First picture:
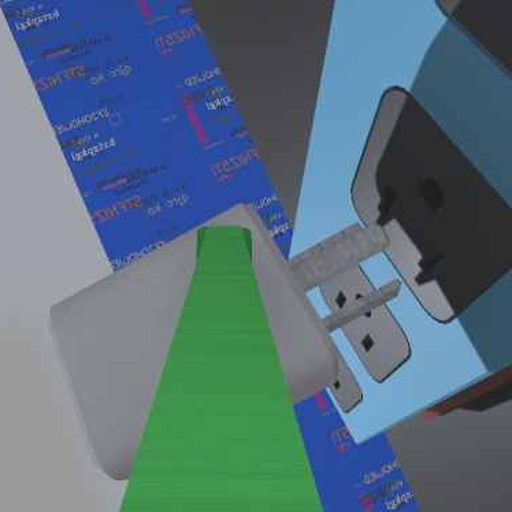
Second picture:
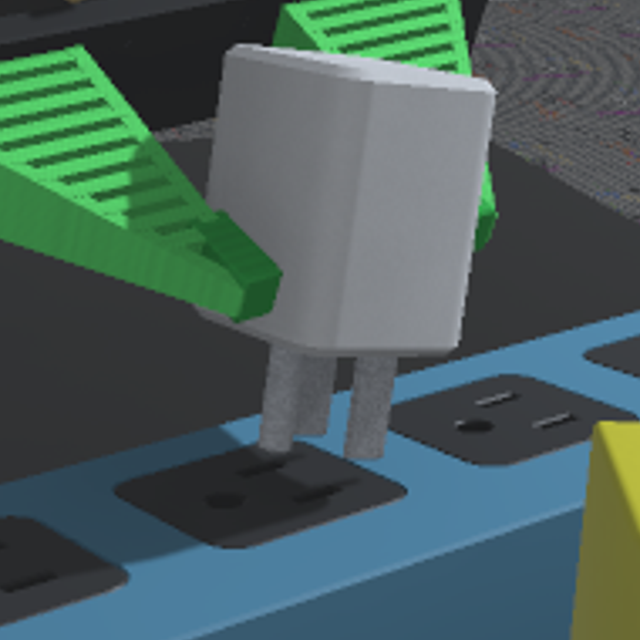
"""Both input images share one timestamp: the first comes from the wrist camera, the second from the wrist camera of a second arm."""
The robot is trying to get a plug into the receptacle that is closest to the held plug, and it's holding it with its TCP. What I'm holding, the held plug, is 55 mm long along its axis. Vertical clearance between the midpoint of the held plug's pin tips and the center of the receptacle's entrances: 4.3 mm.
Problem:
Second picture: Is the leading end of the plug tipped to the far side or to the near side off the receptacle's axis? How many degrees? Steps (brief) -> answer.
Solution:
If it were straight, the plug would be seen about 69° from end-on
It's seen about 77° from end-on
Its rear end leans 77 - 69 = 8° to the far side, so its leading end points to the near side
Final answer: near side, 8°
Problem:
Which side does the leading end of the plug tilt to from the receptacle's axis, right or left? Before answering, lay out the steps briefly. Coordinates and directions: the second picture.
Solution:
Leading end at x=306, y=448
50 mm back along its center line: x=356, y=98
If it were straight, that would be at x=300, y=101
The difference has a component of 56.5 px right
At about 7.3 px/mm, that's 56.5 / 7.3 = 7.7 mm
Its rear end leans asin(7.7 / 50) = 9° that way, so its leading end points left
Final answer: left
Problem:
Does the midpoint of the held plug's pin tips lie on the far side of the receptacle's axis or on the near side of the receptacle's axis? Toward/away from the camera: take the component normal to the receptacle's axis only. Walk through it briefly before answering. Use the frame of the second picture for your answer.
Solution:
The second picture: leading end at x=306, y=448, receptacle at x=259, y=490
The first picture: leading end at x=380, y=247, receptacle at x=417, y=214
Let g be the gap along the axis, d the offset away from the second picture's camera, and s the offset to the right in the second picture
s ≈ 6.8 mm
In the second picture it looks 5.7 mm out along the axis: 0.93 g + 0.37 d = 5.7
In the first picture it looks 2.6 mm across the axis (down is positive): 0.96 d - 0.28 s = 2.6
Solving: g = 4.3 mm, d = 4.7 mm
Final answer: far side
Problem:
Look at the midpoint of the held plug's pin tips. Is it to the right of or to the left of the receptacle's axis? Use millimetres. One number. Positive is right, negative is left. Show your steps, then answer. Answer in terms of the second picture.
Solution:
Leading end at x=306, y=448, receptacle at x=259, y=490
Gap along the axis ≈ 4.3 mm
Pushed straight in, it lands at x=306, y=476
Its miss has a component of 48.0 px right
Scale that way ≈ 7.09 px/mm
Offset = 48.0 / 7.09 = 6.8 mm
Final answer: 6.8
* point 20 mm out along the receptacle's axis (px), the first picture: x=308, y=263
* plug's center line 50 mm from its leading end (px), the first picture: x=130, y=383
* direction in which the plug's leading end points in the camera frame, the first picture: [0.88, -0.48, -0.02]
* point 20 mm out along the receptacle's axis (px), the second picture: x=256, y=354
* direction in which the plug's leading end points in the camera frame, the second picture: [-0.13, 0.98, 0.13]
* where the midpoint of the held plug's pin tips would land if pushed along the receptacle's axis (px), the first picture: x=401, y=238
